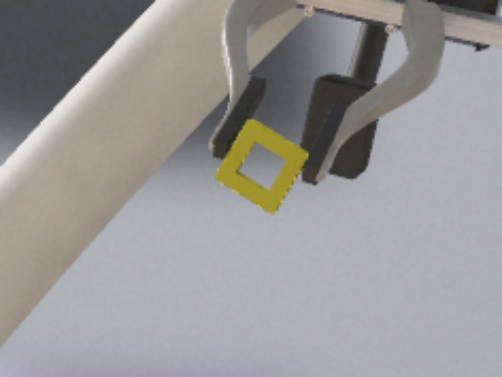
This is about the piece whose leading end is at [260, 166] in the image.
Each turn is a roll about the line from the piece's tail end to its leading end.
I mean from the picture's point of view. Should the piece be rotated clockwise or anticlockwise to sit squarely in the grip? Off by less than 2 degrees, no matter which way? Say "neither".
Anticlockwise
